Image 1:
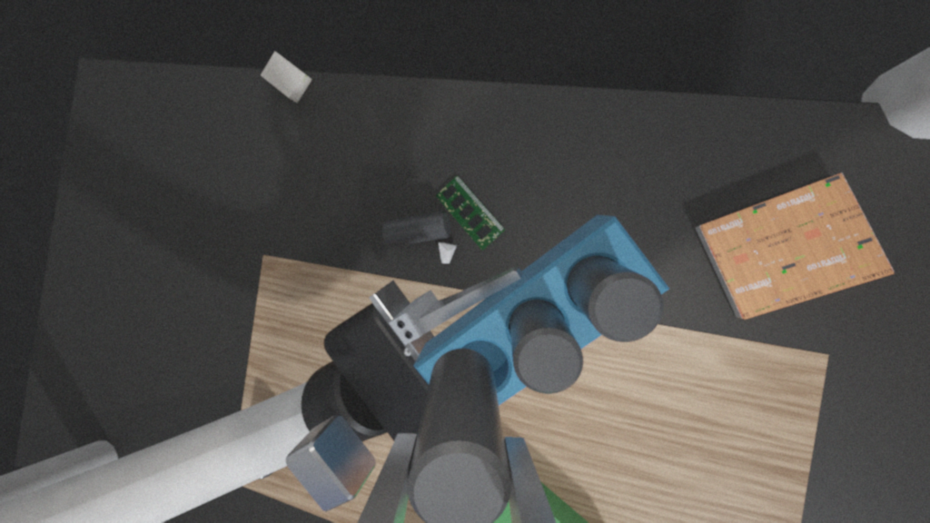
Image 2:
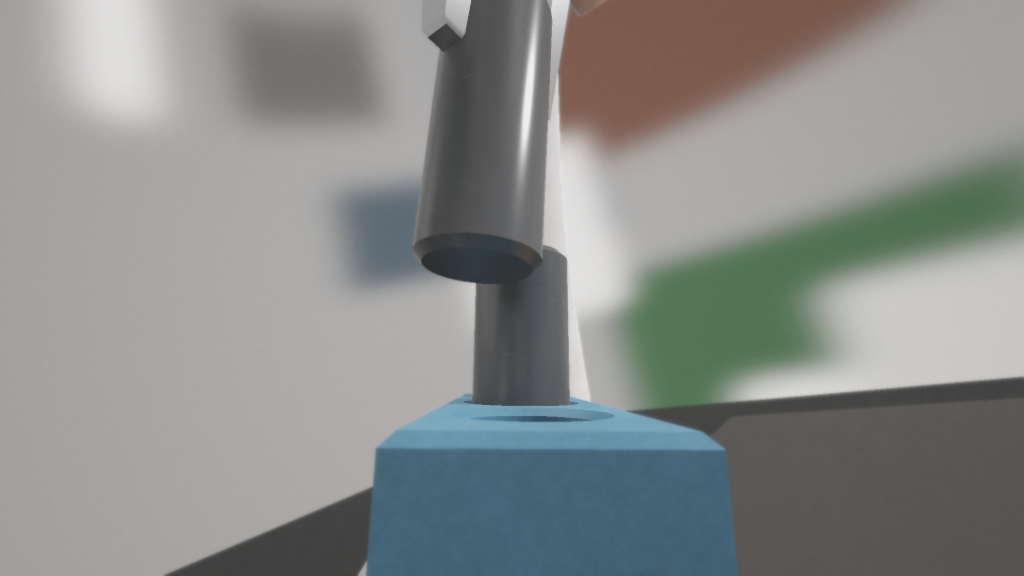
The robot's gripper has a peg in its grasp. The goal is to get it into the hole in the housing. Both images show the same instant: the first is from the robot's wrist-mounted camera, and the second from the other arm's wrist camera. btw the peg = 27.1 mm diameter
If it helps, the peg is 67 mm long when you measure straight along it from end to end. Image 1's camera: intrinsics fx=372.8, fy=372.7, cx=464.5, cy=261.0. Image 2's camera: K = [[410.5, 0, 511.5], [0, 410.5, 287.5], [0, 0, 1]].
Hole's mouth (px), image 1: [481, 368]
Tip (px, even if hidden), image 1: [462, 376]
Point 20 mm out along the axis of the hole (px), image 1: [478, 386]
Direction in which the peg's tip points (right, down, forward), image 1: [0.01, -0.15, 0.99]
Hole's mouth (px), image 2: [530, 413]
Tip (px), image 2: [477, 267]
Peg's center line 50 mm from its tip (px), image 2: [494, 72]
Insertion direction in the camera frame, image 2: [-0.01, 0.98, -0.21]
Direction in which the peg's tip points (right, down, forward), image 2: [-0.06, 0.96, -0.28]
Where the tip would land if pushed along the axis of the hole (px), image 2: [472, 412]
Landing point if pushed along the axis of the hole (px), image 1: [468, 350]
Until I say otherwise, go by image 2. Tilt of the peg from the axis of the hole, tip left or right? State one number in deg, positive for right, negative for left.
-3
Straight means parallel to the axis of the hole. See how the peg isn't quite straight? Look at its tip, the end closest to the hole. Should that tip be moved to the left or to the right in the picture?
Right
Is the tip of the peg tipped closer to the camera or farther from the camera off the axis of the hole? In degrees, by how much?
Closer, 4°
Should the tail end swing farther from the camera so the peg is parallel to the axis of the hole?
No
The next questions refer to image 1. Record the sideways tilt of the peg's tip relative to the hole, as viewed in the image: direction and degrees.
Left, 5°
